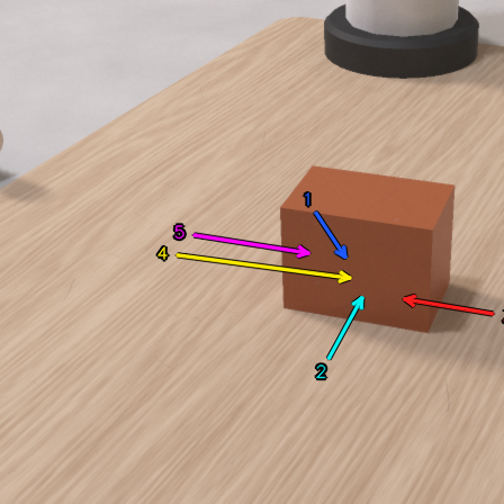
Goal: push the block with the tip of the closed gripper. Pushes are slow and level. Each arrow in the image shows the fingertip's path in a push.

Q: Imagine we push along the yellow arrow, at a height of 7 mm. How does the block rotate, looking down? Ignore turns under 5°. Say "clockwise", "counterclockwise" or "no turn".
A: no turn
